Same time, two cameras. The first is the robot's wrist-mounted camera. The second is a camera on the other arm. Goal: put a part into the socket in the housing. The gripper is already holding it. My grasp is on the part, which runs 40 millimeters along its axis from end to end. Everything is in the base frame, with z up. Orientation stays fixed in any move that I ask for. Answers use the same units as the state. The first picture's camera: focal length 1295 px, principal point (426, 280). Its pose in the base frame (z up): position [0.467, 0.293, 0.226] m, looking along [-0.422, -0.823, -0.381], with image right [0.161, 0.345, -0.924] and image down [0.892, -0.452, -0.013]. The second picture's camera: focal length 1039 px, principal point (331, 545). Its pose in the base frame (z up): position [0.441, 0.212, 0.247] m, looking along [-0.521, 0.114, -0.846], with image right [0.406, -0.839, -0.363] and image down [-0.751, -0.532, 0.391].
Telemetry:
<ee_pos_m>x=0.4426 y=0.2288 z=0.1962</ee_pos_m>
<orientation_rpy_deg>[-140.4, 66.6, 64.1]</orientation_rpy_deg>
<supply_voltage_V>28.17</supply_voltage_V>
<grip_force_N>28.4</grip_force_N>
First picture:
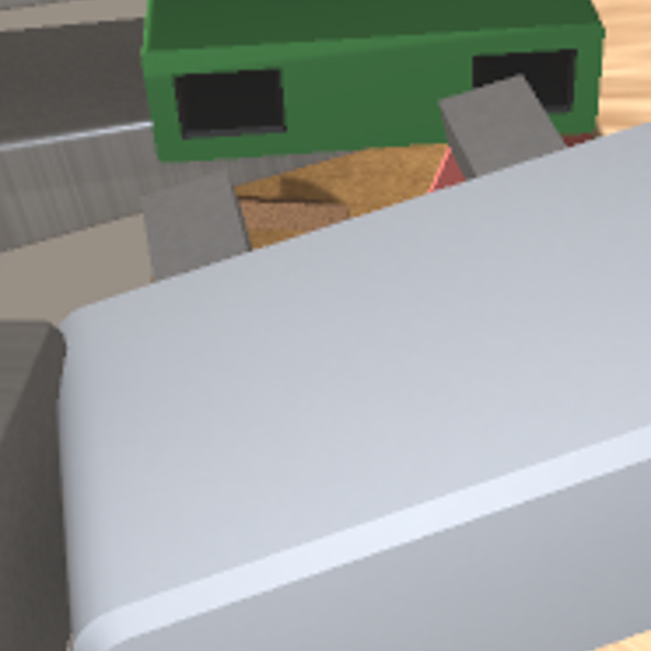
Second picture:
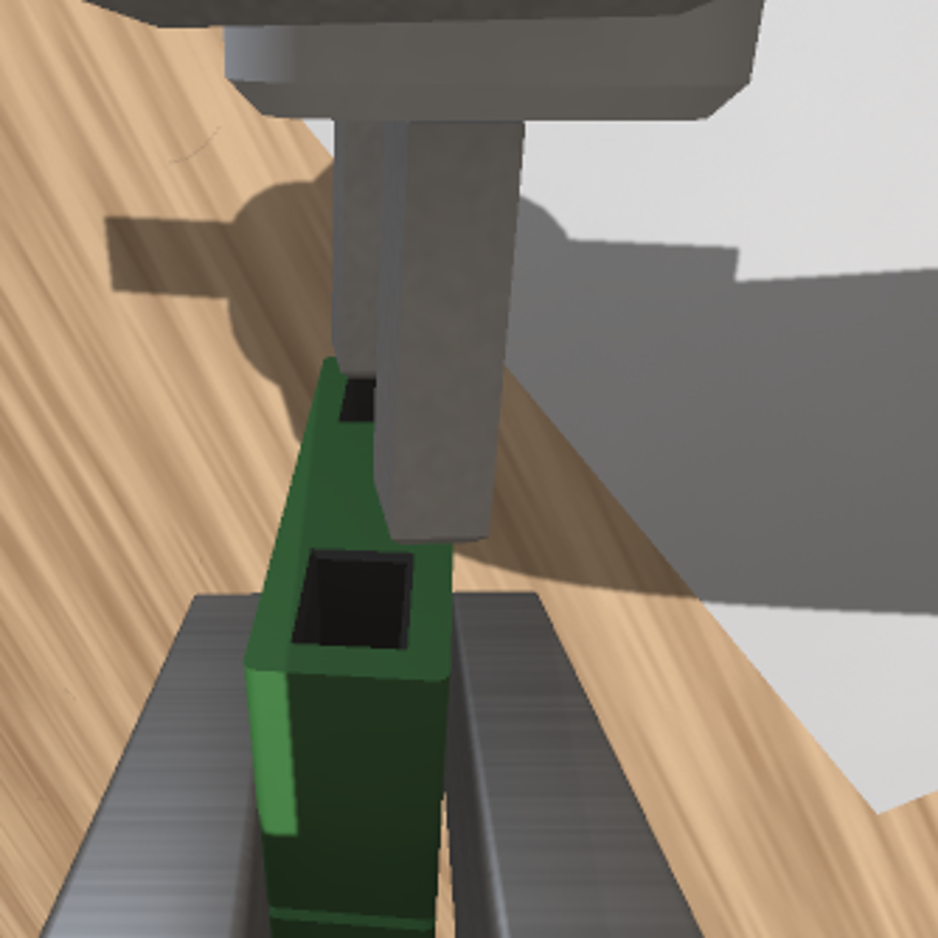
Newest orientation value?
[-140.4, 66.6, 64.1]

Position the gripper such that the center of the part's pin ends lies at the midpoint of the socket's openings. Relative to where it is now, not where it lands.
x=-0.0054 y=0.0000 z=-0.0039
